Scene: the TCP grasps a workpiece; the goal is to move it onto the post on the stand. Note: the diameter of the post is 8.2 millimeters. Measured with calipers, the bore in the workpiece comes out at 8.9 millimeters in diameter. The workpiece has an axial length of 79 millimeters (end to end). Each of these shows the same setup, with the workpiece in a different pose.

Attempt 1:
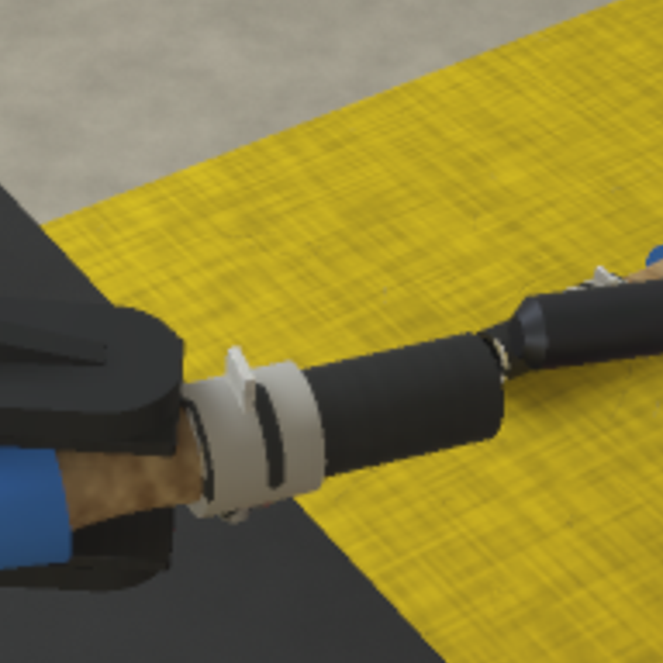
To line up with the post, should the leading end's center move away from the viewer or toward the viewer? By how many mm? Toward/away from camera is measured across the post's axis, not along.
Toward, 8.0 mm
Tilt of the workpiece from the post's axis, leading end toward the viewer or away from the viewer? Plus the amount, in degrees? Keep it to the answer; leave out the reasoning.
Away, 4°
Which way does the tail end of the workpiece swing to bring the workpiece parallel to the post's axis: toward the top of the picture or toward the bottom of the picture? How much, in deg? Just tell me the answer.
Up, 5°

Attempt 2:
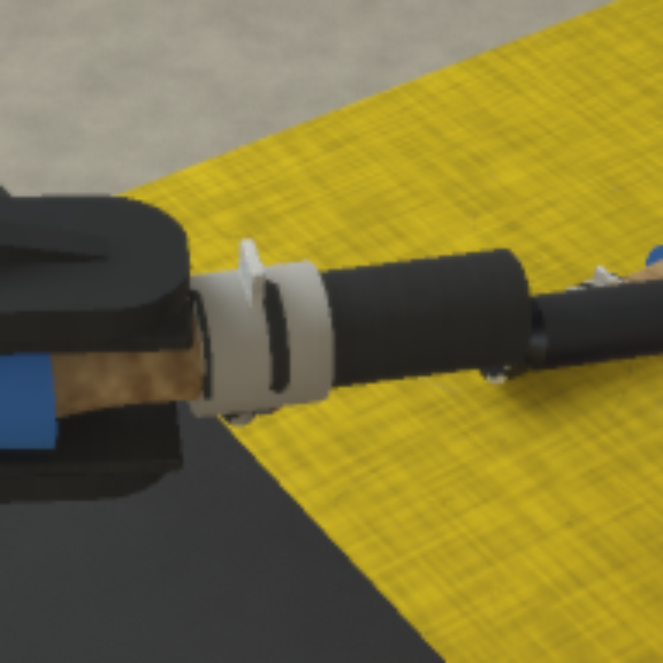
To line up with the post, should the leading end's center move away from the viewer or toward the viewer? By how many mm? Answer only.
Away, 3.0 mm
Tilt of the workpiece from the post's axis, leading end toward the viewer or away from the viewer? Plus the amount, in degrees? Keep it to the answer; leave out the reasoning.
0°
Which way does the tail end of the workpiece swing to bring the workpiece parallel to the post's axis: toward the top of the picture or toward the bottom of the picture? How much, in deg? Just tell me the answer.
0°

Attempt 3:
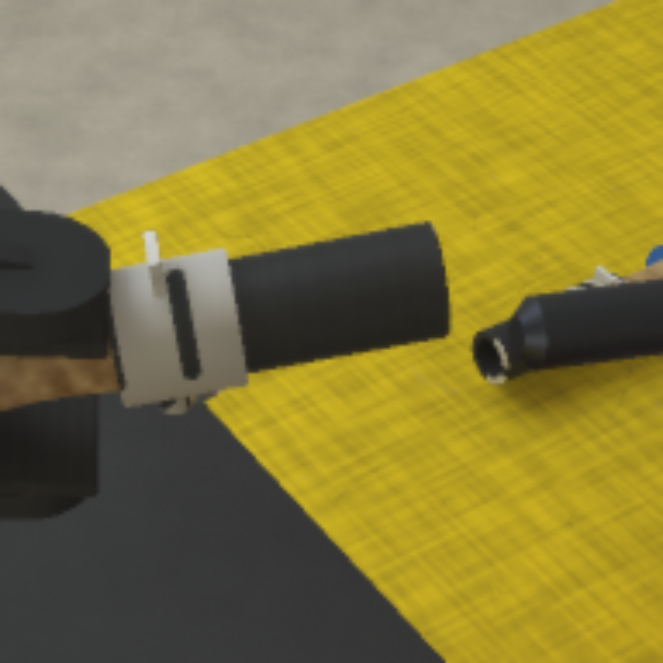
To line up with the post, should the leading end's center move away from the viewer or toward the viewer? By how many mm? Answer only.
Away, 3.6 mm
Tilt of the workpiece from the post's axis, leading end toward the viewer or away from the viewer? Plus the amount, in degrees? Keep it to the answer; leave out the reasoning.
Toward, 11°
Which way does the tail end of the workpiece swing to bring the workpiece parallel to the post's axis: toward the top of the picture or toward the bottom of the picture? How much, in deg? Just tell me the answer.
Up, 3°

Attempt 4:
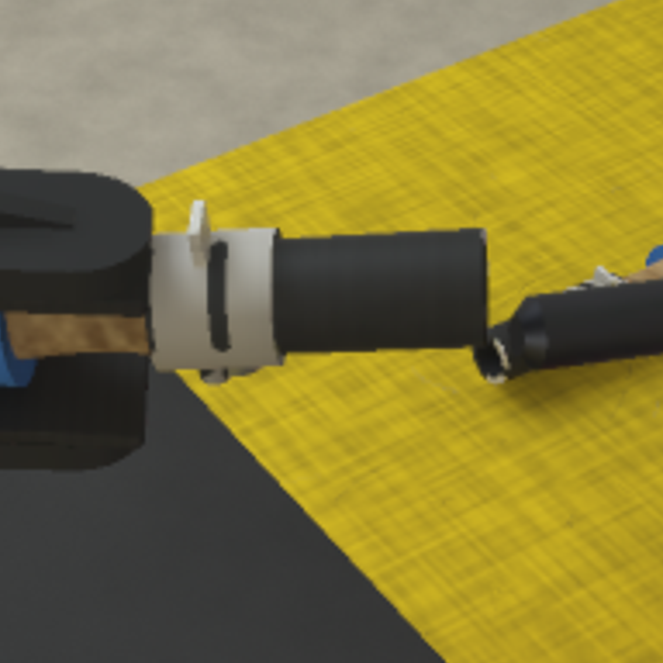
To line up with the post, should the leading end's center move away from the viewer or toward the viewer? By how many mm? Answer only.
Away, 6.3 mm
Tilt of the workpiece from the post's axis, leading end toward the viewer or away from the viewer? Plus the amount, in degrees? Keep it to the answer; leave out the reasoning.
Toward, 21°
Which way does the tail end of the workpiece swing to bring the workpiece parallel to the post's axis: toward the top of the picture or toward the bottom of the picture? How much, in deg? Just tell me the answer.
Down, 5°

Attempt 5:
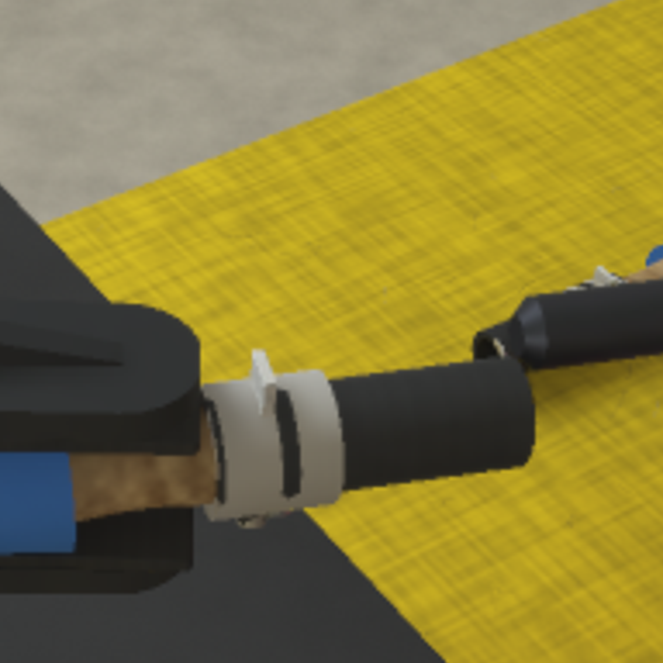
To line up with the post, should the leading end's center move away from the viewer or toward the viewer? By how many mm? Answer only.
Toward, 2.3 mm
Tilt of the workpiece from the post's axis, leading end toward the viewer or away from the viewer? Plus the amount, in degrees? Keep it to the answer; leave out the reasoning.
0°
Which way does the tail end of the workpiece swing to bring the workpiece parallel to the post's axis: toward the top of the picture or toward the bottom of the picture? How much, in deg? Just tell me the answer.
0°

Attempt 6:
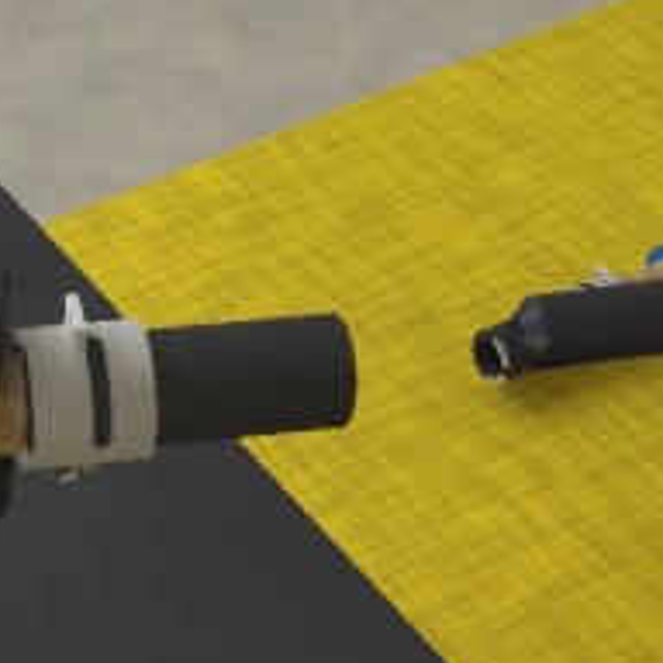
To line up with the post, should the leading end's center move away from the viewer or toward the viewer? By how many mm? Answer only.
Away, 0.5 mm
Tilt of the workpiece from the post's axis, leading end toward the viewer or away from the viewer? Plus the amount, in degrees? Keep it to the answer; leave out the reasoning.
Away, 1°
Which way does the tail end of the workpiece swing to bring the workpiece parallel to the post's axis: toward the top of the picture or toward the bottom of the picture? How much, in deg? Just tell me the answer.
Down, 2°

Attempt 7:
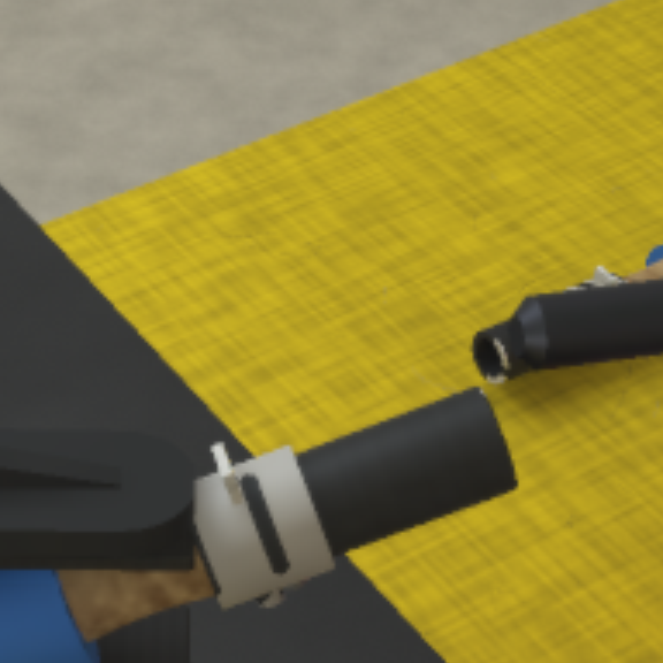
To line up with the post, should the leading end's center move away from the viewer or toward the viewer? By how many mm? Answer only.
Toward, 3.8 mm
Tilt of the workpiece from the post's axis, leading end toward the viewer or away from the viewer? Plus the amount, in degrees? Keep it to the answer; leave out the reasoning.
Toward, 13°
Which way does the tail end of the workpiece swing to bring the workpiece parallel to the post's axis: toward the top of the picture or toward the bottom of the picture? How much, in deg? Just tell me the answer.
Up, 13°

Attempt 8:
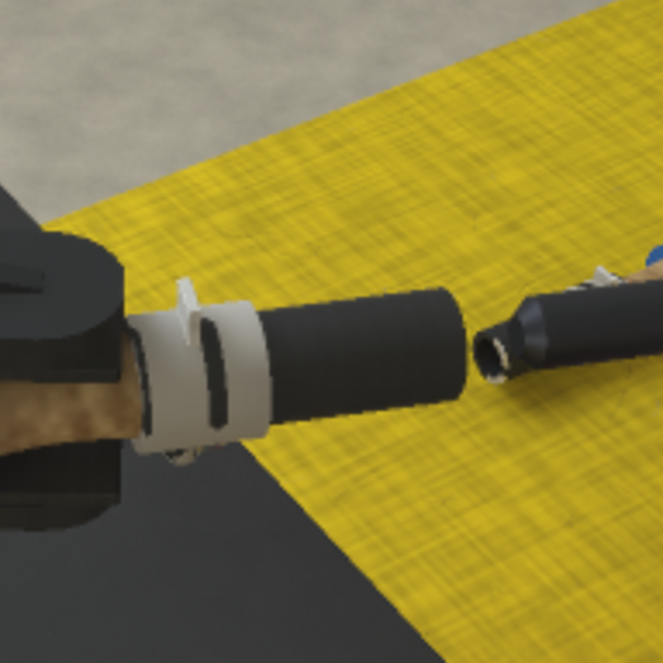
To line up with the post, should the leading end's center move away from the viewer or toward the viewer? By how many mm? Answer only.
0.0 mm
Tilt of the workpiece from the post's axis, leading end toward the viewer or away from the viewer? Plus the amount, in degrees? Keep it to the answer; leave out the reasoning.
0°
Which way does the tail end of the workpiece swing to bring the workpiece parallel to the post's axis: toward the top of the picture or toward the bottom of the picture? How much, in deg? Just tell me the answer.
0°
